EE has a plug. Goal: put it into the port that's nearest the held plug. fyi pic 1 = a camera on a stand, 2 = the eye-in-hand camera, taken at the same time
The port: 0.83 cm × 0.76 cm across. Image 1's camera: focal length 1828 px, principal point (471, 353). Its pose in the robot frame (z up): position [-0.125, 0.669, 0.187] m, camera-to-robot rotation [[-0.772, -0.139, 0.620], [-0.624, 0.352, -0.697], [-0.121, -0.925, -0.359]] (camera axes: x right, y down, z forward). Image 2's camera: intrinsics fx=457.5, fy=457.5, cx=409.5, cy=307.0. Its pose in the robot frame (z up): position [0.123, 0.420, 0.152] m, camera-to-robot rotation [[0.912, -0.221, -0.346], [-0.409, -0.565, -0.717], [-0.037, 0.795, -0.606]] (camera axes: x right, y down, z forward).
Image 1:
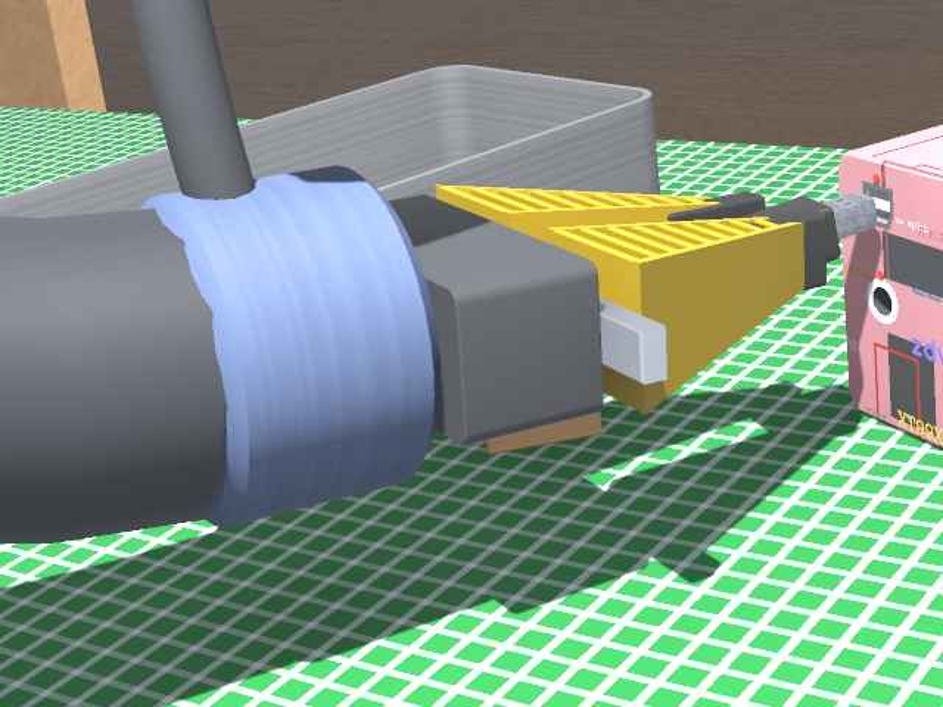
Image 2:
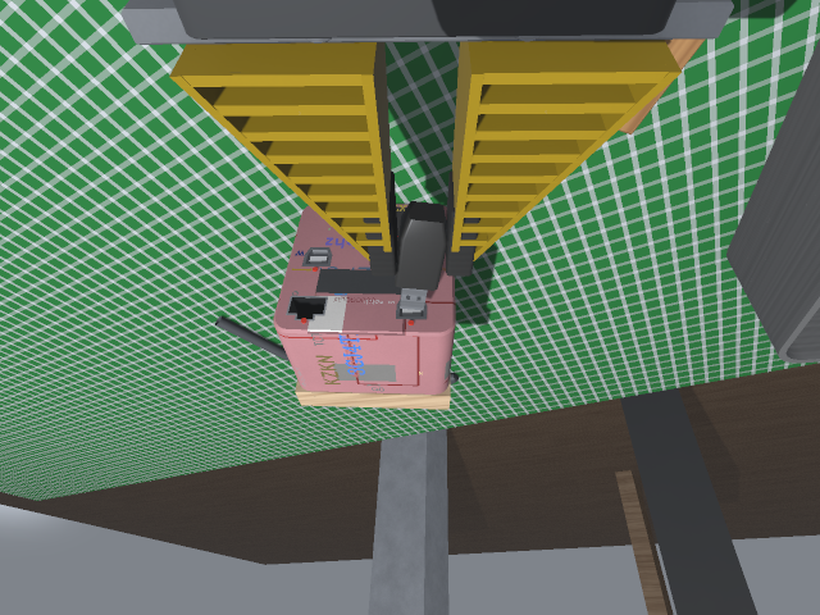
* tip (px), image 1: (867, 209)
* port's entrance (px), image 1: (878, 205)
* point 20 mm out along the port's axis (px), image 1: (808, 226)
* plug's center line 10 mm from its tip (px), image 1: (829, 223)
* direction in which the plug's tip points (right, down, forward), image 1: [0.91, -0.34, 0.24]
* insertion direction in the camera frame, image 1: [0.88, -0.27, 0.40]
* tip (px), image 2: (411, 302)
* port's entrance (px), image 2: (411, 307)
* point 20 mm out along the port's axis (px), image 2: (410, 268)
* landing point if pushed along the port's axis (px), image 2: (411, 307)
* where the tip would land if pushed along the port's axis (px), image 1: (878, 205)

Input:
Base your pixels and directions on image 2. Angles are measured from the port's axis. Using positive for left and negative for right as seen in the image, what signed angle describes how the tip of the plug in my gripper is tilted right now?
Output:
8°

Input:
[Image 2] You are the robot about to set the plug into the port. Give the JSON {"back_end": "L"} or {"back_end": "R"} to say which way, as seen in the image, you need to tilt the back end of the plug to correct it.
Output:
{"back_end": "L"}

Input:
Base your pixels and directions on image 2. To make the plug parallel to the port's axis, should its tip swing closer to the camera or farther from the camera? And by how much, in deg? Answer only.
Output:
farther, 6 deg

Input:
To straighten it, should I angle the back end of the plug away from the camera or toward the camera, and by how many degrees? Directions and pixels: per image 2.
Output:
Toward the camera, 6 degrees
